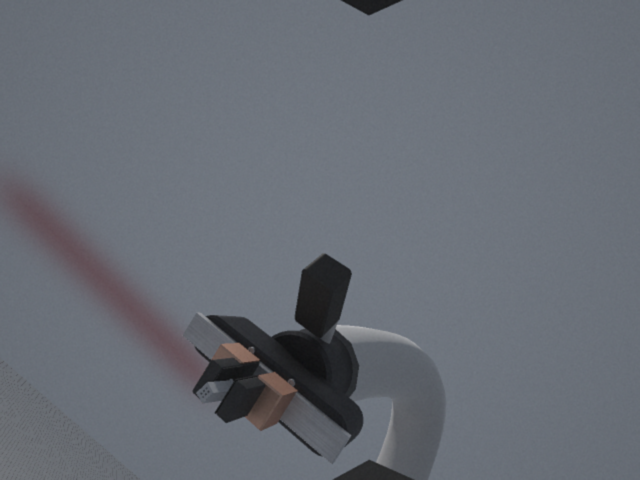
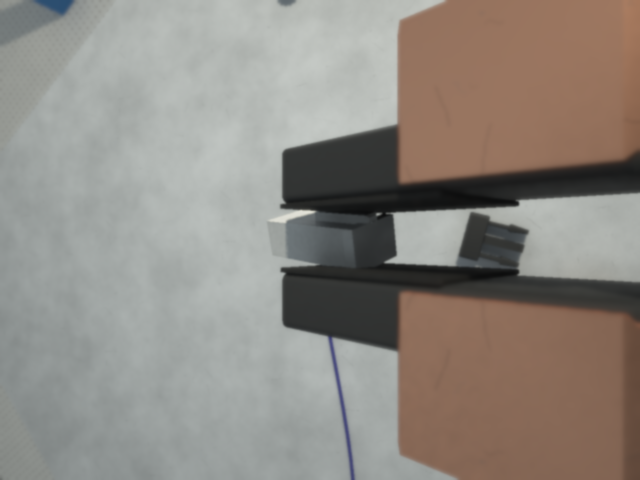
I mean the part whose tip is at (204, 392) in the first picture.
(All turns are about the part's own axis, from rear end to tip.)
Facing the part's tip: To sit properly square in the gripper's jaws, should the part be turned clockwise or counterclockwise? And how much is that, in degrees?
counterclockwise, 16 degrees
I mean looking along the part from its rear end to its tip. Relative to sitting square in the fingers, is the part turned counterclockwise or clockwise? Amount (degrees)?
counterclockwise, 16 degrees
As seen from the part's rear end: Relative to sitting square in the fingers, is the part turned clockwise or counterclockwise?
counterclockwise
